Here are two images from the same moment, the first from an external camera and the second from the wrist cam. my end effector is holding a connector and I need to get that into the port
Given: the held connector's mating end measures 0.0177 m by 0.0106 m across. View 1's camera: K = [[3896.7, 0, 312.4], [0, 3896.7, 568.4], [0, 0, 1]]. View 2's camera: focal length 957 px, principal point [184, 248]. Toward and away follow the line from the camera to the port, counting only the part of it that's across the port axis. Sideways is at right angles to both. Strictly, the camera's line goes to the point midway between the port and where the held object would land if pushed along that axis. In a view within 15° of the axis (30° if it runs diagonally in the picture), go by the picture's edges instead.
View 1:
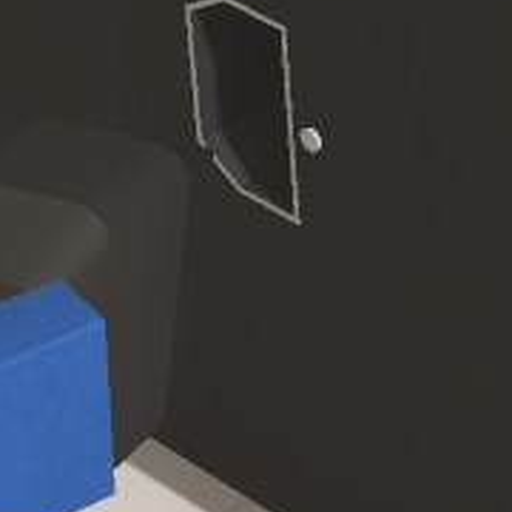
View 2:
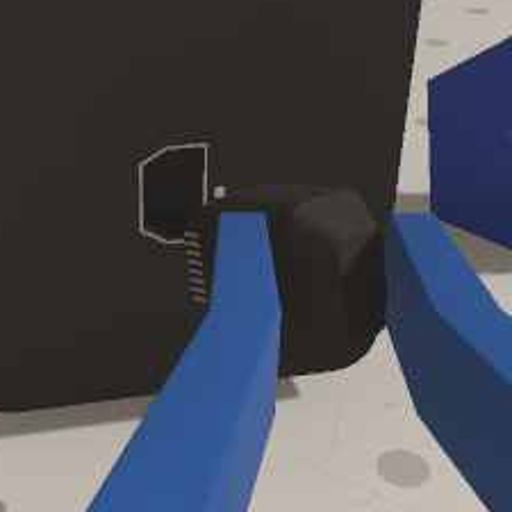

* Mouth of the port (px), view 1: [241, 100]
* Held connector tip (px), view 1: [140, 240]
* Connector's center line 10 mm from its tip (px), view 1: [93, 277]
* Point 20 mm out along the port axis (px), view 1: [55, 209]
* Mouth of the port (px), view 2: [173, 195]
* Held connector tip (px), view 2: [212, 257]
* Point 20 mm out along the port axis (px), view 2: [198, 254]
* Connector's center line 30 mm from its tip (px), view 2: [347, 282]
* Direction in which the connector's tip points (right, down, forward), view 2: [-0.60, -0.11, 0.79]
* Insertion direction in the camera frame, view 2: [-0.21, -0.50, 0.84]
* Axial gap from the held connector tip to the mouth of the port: 14.8 mm
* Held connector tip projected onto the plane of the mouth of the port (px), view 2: [193, 214]
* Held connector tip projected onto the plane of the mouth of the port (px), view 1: [275, 159]
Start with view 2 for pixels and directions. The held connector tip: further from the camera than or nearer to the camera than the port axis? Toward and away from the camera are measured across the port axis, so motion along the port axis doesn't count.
Further
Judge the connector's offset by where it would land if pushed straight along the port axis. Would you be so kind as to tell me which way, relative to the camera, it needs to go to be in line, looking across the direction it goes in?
Toward the camera
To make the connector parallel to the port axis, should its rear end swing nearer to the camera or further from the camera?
Further
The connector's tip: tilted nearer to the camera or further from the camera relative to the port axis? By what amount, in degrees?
Further, 9 degrees
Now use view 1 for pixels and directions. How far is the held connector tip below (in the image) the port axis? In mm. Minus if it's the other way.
5.4
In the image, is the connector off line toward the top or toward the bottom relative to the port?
Toward the bottom
